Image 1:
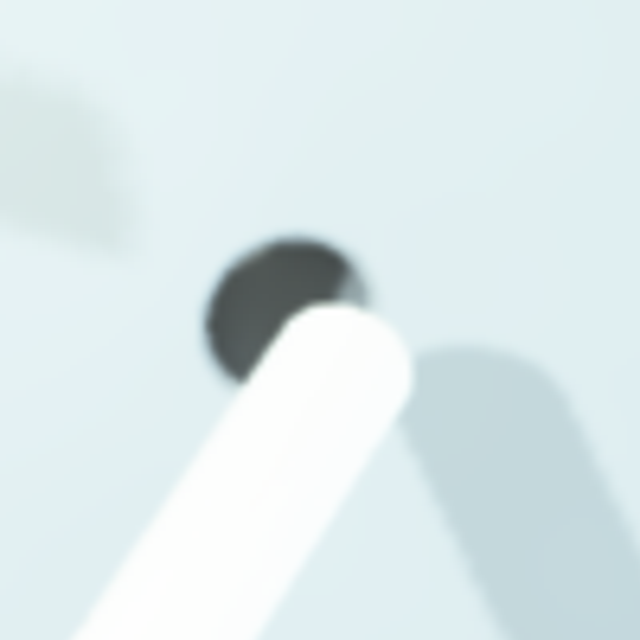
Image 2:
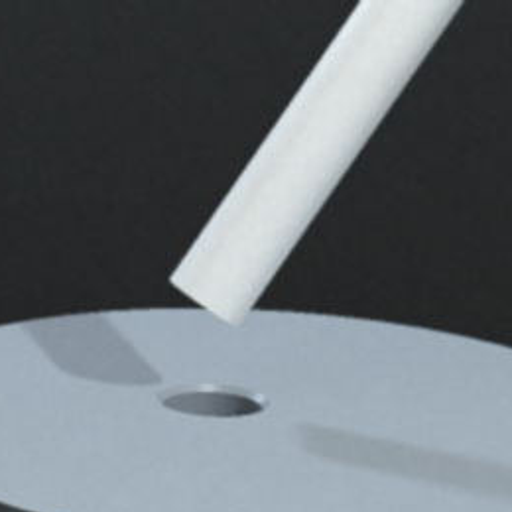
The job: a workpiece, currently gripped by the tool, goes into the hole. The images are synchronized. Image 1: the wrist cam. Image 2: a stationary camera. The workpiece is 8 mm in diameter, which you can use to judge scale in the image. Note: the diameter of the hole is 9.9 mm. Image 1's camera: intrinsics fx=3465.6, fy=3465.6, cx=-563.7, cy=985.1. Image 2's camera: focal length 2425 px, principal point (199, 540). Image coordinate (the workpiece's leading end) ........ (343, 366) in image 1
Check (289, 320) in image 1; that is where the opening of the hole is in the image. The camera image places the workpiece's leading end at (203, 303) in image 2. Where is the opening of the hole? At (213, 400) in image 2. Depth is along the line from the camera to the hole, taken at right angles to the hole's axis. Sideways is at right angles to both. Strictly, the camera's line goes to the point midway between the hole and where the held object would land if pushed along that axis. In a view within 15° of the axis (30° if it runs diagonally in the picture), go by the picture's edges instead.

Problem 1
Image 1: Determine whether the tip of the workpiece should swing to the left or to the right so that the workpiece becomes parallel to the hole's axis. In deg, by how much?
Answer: 33° left
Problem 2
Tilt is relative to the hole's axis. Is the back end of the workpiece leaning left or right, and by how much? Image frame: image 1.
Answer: Left, 33°
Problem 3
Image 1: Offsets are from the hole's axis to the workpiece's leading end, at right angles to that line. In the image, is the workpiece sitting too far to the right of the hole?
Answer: Yes
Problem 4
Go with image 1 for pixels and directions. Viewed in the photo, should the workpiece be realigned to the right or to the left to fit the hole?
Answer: Left
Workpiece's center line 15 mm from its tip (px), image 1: (249, 508)
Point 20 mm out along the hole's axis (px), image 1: (352, 431)
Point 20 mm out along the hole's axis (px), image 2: (224, 199)
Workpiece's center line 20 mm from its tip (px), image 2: (322, 130)
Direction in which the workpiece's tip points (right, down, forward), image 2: [-0.57, 0.81, 0.14]
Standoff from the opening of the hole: 9.7 mm
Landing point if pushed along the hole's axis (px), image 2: (198, 399)
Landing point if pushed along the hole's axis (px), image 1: (312, 314)
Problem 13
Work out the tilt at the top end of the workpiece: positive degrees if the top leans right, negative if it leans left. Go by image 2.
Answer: +32°
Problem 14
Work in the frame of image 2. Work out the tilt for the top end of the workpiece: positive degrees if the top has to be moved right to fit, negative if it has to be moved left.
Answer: -32°
